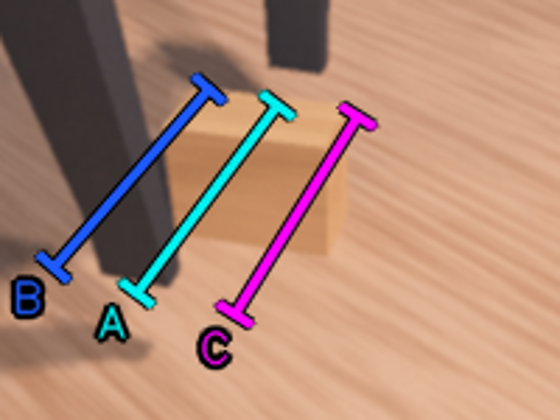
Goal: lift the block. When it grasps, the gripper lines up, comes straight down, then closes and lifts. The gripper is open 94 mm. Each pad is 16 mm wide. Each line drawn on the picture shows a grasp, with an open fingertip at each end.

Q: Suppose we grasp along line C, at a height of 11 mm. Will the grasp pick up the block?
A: Yes.
